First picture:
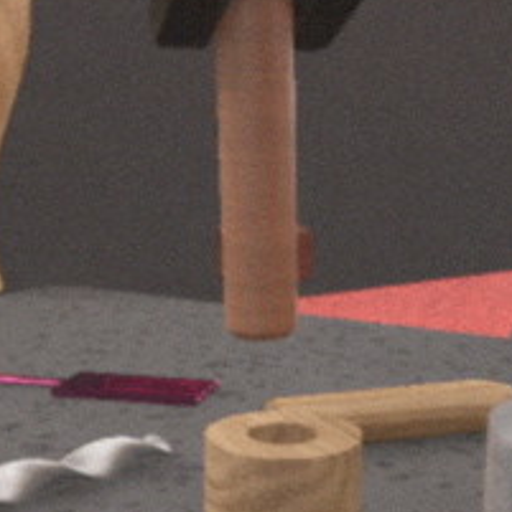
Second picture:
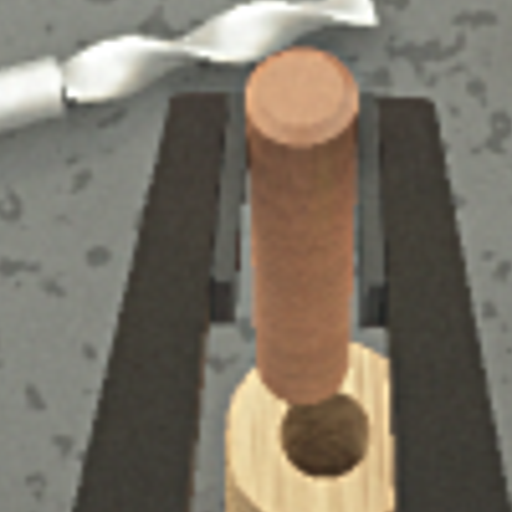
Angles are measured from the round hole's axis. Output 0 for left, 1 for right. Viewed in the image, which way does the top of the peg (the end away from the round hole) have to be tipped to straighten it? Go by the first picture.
1
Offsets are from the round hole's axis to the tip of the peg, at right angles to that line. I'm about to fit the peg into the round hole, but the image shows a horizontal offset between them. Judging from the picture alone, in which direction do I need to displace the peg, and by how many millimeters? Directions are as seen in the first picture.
Right, 3.0 mm.
